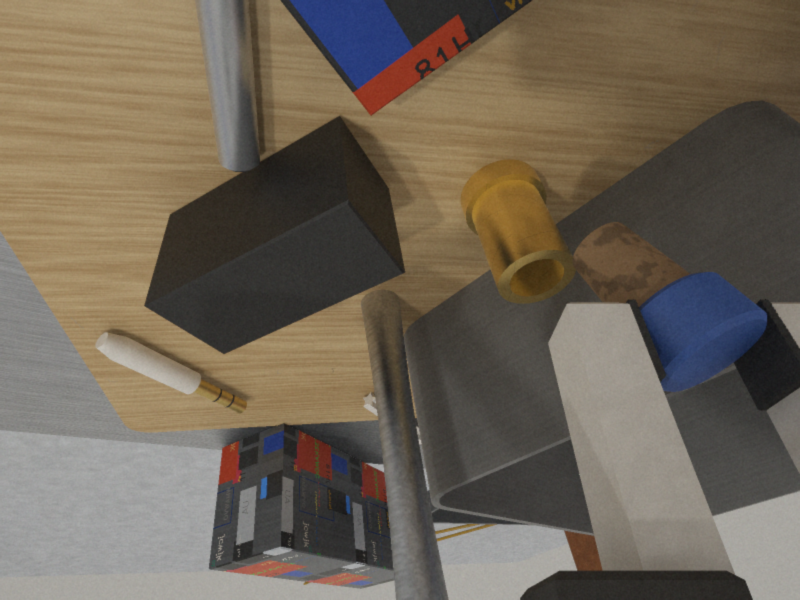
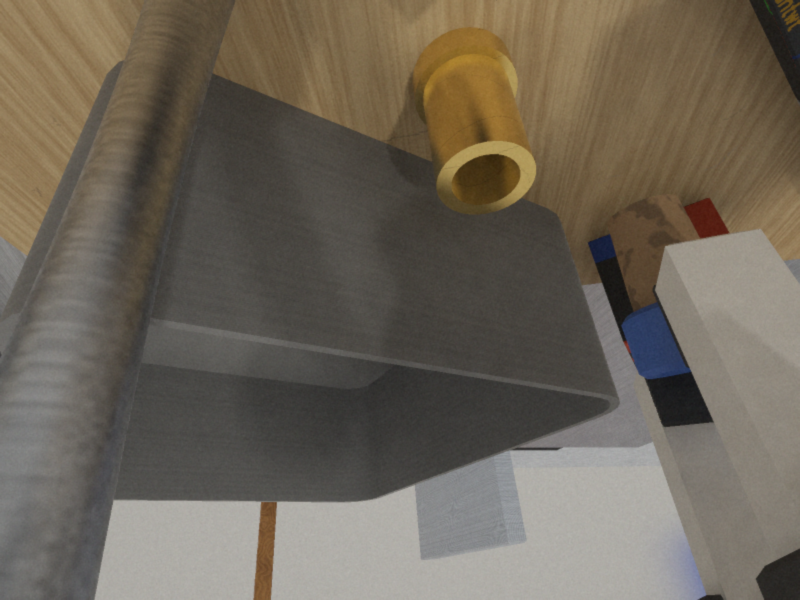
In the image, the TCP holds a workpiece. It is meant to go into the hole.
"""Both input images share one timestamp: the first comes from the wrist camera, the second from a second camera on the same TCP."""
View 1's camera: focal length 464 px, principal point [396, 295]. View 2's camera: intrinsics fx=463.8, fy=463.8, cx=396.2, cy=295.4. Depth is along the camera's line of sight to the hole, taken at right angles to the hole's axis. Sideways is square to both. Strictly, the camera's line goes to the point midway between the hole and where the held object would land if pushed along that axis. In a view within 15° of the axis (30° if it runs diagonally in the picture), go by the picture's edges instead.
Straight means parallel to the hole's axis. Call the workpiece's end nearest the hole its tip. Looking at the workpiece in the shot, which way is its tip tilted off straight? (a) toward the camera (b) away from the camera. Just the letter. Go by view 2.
a
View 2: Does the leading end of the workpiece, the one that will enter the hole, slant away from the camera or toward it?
toward
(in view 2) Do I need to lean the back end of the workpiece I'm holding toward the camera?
Yes.
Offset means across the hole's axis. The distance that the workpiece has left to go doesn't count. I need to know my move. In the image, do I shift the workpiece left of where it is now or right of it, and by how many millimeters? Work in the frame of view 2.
Left of it, 25.4 mm
